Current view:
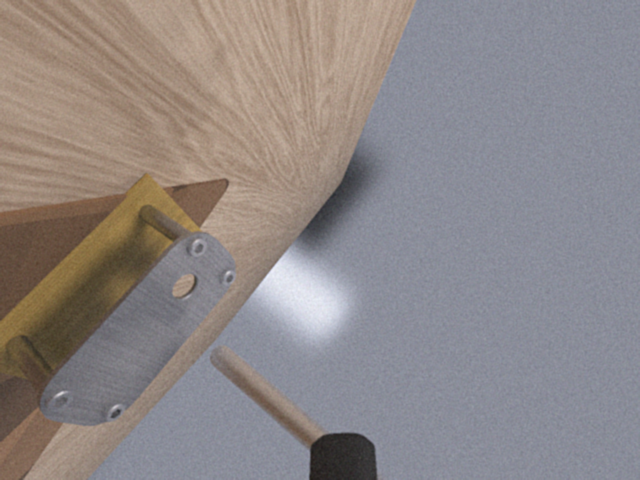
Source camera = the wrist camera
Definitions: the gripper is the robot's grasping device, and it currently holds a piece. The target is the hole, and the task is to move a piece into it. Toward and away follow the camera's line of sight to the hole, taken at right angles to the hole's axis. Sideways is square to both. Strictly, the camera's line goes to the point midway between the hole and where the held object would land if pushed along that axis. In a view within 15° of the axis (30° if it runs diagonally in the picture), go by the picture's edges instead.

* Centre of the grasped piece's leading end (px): (214, 350)
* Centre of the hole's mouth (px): (185, 287)
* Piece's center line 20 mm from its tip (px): (265, 394)
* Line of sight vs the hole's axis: 50 degrees
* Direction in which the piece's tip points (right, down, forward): [-0.78, -0.42, 0.47]
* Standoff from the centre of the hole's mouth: 13 mm
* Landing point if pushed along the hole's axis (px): (185, 325)
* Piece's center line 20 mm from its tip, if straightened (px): (265, 394)

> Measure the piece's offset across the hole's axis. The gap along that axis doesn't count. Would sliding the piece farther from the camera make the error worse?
Yes
